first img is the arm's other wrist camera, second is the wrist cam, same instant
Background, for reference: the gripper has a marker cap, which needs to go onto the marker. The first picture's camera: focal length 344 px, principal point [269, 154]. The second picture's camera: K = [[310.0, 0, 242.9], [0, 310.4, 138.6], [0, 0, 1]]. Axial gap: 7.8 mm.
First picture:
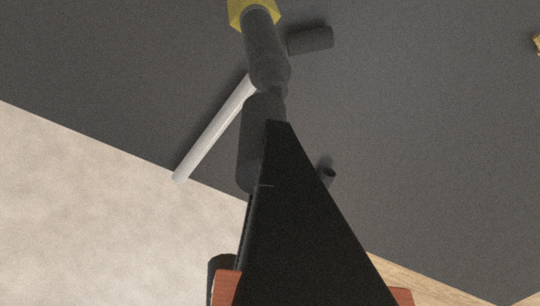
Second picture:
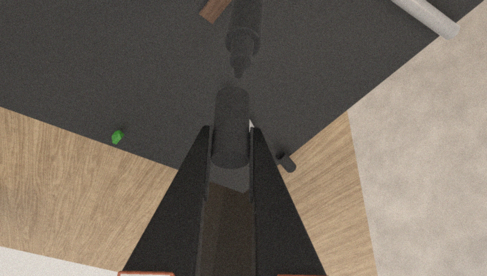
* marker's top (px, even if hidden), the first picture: [279, 105]
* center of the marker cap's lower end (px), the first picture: [263, 110]
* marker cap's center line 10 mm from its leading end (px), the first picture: [263, 126]
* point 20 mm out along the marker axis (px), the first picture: [287, 134]
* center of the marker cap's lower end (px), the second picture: [232, 97]
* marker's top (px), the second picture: [238, 75]
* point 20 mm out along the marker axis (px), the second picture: [234, 103]
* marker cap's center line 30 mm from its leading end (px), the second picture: [230, 148]
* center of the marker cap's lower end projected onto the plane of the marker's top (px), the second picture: [234, 87]
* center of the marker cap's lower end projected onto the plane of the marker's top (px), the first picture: [261, 99]
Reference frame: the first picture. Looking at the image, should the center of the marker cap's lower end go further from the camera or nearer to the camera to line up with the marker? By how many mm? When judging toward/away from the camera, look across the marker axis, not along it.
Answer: further, 4.7 mm
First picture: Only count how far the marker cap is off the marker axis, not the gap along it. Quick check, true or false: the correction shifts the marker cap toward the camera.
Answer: False
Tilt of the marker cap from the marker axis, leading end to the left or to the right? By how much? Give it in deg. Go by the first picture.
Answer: right, 8 deg
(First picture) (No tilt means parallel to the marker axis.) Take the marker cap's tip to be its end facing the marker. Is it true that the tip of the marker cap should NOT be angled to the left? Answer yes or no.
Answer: no
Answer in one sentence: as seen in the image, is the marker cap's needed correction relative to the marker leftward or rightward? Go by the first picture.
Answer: Its needed correction is rightward.
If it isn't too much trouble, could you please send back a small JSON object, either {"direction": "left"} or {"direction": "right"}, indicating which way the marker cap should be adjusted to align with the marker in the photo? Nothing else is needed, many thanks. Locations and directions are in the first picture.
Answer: {"direction": "right"}
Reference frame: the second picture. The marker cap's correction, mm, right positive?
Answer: 1.2 mm
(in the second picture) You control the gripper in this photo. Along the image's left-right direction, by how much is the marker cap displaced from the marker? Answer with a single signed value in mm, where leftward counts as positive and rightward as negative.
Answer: +1.2 mm
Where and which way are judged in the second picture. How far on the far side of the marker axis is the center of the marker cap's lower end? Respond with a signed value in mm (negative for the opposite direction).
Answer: 7.8
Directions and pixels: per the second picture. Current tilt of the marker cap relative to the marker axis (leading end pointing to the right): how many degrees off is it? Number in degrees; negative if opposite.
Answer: -5
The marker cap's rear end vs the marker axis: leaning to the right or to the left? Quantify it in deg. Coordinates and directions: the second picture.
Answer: right, 5 deg
